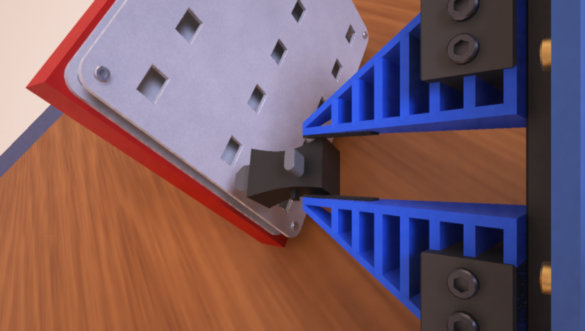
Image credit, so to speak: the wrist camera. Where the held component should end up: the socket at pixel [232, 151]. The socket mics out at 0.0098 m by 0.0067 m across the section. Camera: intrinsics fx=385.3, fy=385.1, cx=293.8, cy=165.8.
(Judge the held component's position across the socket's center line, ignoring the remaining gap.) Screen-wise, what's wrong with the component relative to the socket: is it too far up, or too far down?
It's too far down on the screen.
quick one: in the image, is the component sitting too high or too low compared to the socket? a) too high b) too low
b
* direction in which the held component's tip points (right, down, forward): [-0.88, 0.14, 0.46]
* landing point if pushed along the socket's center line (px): (214, 180)
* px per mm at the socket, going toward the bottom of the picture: 2.7
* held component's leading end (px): (237, 182)
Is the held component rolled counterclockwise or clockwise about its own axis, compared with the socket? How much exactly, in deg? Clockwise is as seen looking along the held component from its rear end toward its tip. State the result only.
counterclockwise, 11.1°
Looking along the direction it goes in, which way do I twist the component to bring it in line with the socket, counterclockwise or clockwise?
Twist it 11.1° clockwise.
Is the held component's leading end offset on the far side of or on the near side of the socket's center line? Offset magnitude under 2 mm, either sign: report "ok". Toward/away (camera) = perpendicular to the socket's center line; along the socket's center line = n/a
near side
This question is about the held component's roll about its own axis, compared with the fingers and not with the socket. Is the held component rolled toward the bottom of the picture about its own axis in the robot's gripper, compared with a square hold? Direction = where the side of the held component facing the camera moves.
no
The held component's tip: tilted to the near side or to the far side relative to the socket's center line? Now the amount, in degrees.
near side, 10.8°
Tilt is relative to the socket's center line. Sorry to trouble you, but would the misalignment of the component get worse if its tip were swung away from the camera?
No
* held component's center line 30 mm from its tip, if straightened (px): (310, 187)
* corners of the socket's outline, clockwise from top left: (232, 135), (243, 145), (233, 167), (221, 157)
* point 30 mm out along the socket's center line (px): (296, 151)
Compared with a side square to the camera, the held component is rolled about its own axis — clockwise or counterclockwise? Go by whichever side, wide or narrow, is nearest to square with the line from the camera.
clockwise
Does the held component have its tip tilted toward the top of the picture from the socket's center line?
no
